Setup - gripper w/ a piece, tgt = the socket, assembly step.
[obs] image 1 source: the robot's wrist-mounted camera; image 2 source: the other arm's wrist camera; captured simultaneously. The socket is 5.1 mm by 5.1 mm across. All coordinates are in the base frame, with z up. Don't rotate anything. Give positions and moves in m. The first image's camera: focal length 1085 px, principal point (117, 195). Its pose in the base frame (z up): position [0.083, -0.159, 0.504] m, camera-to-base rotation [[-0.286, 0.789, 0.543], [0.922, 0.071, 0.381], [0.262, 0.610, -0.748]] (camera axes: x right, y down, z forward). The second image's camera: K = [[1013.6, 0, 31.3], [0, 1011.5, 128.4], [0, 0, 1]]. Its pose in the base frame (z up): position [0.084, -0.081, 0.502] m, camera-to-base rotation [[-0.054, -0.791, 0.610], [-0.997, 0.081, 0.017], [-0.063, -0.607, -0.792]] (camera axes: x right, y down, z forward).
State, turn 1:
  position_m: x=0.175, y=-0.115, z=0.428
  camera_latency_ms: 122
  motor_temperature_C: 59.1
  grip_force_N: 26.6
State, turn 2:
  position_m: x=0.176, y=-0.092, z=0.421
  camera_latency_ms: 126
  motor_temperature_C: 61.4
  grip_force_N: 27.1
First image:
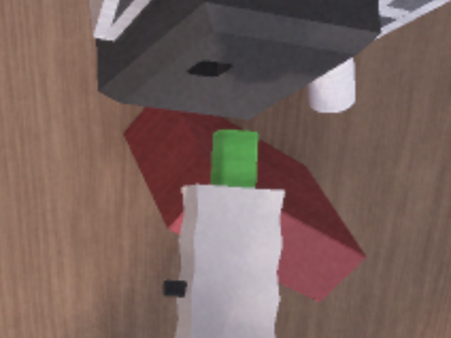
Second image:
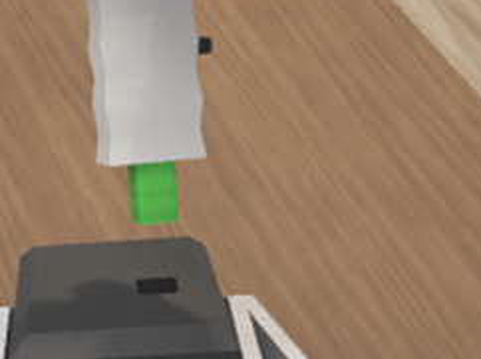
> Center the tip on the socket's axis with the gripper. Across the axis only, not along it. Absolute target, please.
x=0.180, y=-0.092, z=0.418
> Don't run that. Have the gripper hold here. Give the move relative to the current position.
x=0.000, y=0.000, z=0.000
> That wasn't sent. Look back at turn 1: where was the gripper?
x=0.175, y=-0.115, z=0.428
